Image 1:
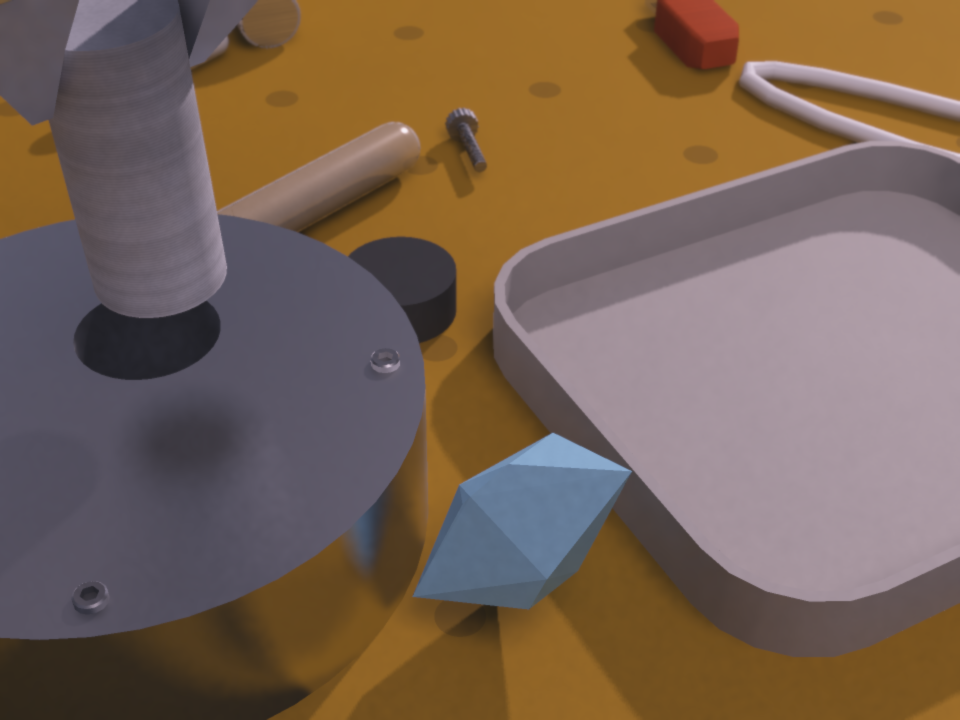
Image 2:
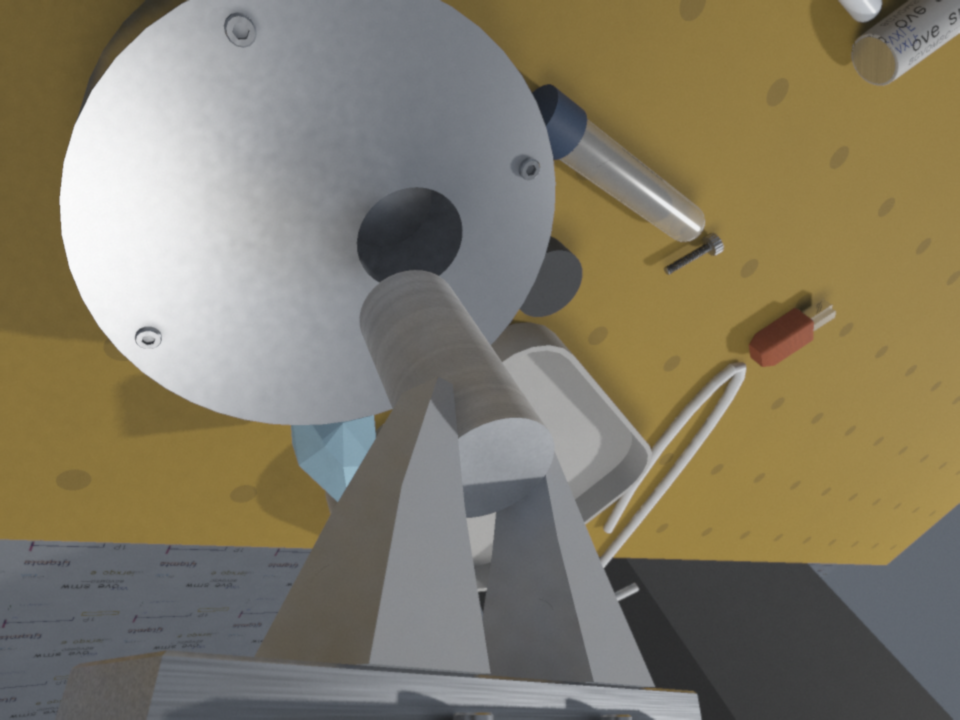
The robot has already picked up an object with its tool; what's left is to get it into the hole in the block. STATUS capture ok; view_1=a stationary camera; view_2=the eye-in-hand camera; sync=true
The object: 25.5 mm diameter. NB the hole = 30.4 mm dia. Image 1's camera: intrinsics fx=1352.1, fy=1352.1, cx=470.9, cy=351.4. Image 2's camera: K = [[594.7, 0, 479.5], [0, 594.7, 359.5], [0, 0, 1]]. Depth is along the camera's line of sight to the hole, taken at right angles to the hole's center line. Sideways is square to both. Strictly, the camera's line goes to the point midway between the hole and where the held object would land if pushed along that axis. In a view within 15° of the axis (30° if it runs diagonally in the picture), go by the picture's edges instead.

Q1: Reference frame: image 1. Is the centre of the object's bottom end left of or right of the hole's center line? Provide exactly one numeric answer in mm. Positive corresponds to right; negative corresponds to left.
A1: 4.6
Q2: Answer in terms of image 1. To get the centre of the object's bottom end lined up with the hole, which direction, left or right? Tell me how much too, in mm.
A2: 4.6 mm left
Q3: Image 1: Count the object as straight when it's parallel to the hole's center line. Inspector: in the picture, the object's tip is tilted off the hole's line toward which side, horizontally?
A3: Right
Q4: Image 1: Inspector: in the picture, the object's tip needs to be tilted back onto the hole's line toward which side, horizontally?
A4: Left
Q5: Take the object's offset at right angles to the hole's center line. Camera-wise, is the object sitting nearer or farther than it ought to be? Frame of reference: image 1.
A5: nearer
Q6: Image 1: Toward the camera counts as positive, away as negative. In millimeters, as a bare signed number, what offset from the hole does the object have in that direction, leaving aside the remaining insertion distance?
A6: 11.0
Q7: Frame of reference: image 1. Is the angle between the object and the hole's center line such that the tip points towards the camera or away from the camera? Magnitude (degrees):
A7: 1° away
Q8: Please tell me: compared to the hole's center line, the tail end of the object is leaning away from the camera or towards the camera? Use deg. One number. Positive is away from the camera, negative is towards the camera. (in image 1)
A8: -1
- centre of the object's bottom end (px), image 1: (160, 275)
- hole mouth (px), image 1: (147, 332)
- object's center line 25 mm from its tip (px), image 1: (136, 167)
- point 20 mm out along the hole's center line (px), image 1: (132, 254)
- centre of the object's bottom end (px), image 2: (409, 315)
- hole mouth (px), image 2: (411, 240)
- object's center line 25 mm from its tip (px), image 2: (440, 373)
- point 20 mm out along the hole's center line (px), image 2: (435, 276)
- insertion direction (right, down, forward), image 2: [-0.39, -0.59, 0.71]
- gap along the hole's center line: 21.8 mm
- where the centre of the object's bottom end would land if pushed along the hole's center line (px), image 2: (385, 273)
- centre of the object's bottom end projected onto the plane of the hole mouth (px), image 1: (176, 360)
